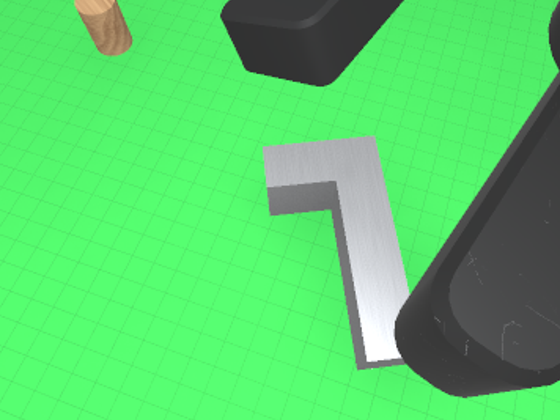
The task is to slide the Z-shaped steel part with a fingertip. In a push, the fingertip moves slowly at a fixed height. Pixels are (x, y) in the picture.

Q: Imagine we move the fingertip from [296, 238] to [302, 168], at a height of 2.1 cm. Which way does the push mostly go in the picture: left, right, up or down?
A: up

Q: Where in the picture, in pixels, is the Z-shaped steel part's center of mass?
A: [366, 249]

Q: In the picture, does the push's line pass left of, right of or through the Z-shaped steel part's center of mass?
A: Left of it

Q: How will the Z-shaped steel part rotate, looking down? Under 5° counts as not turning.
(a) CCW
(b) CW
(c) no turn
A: b
